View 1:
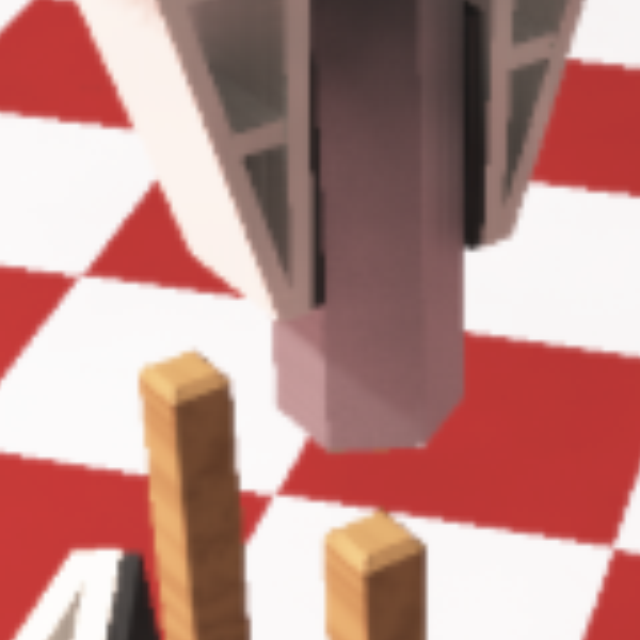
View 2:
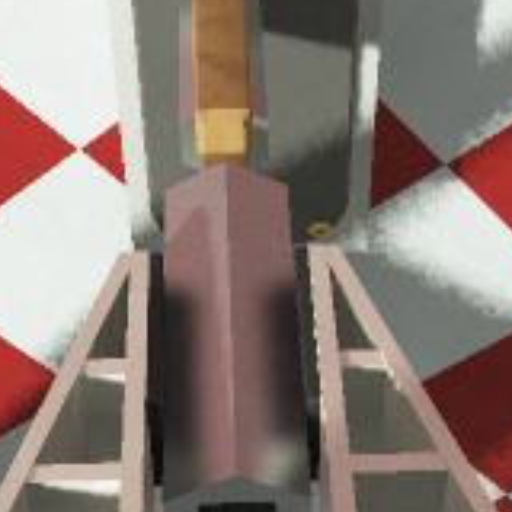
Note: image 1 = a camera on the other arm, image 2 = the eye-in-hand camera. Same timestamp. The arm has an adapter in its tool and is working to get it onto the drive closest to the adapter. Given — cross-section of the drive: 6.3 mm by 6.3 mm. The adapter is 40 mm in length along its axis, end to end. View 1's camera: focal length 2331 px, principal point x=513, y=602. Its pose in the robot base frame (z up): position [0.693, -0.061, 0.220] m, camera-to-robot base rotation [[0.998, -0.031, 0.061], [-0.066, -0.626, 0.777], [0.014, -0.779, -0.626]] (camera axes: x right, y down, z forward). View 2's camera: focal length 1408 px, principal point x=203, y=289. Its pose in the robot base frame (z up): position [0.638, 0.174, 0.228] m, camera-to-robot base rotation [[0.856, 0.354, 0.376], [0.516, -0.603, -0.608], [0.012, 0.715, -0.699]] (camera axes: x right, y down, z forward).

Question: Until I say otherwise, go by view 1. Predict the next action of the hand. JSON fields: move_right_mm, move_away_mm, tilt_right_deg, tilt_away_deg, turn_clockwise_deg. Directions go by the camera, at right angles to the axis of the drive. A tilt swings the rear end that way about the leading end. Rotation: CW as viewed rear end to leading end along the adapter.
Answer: {"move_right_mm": 0.0, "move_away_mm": 0.0, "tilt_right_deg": 0, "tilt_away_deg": 0, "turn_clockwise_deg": 0}

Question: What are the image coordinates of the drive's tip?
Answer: x=373, y=532

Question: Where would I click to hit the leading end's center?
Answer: x=370, y=405

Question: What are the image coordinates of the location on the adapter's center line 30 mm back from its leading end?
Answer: x=359, y=46

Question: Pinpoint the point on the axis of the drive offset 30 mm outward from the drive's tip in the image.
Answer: x=364, y=203

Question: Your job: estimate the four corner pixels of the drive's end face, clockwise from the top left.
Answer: x=328, y=527, x=382, y=505, x=419, y=536, x=365, y=560

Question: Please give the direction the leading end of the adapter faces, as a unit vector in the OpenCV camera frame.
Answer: [-0.01, 0.78, 0.63]

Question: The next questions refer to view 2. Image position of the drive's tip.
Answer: x=224, y=137

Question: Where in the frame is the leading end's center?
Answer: x=227, y=211

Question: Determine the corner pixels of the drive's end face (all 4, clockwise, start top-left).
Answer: x=200, y=119, x=247, y=117, x=248, y=154, x=201, y=155

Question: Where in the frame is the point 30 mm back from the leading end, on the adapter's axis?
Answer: x=234, y=435

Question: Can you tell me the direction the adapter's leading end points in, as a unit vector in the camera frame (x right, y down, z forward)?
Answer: [-0.01, -0.72, 0.70]

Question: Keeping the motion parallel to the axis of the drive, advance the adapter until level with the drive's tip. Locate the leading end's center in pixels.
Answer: x=224, y=137

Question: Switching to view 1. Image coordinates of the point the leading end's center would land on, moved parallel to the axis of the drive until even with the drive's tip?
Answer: x=373, y=532
